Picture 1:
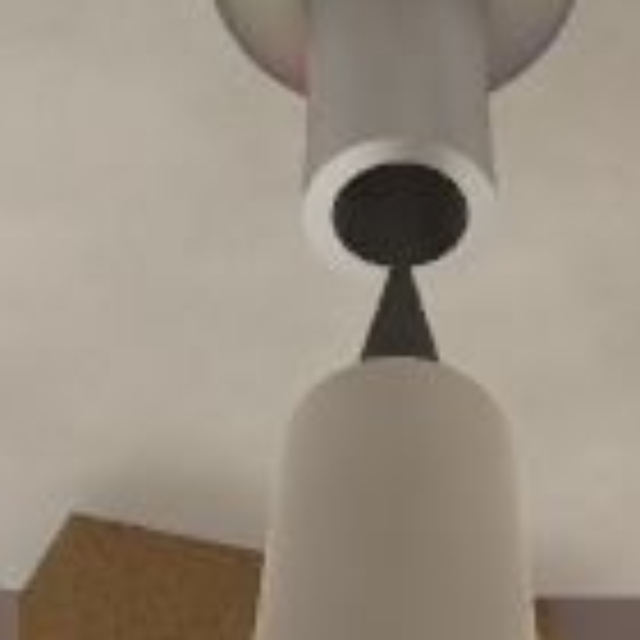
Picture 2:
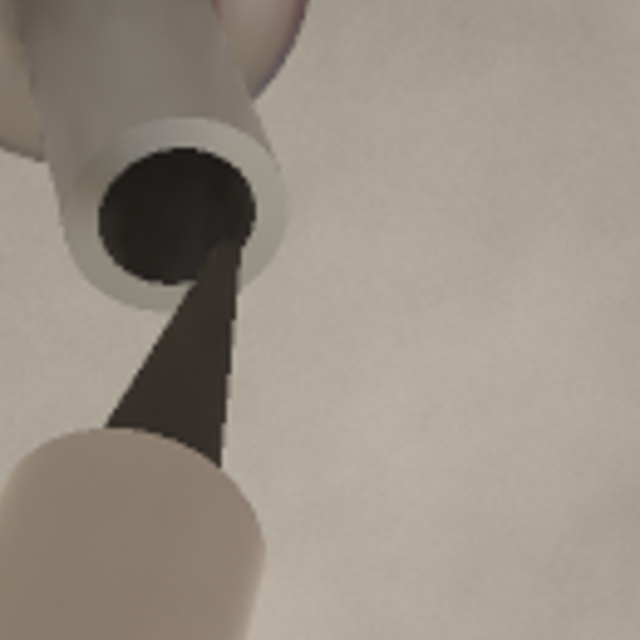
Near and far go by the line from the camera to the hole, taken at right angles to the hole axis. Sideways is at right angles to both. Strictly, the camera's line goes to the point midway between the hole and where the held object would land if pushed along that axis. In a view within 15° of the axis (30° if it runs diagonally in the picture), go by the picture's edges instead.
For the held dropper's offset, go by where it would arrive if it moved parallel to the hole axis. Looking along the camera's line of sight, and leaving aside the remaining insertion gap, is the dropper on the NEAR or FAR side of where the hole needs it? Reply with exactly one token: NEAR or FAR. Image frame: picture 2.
FAR

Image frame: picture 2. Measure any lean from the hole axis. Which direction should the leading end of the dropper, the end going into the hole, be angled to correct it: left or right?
left

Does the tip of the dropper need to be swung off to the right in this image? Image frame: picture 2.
No.

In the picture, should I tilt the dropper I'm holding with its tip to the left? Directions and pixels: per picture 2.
Yes

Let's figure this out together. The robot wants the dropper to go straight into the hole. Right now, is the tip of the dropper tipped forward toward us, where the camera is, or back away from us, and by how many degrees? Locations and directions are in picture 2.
Back away from us, 8.9 degrees.

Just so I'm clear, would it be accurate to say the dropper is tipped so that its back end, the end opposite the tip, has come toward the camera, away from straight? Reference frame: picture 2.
Yes

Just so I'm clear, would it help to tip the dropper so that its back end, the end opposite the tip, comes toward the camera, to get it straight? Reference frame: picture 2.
No

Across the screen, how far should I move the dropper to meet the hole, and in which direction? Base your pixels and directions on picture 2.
2.7 mm to the left
